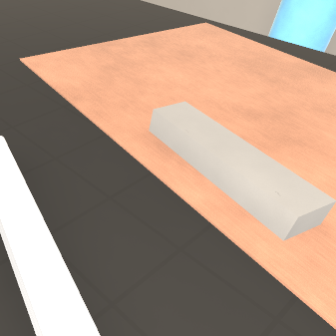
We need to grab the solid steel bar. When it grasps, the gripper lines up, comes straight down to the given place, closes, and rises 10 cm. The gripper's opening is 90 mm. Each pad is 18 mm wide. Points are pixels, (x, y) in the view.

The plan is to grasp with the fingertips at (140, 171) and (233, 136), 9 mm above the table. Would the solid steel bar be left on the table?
No.
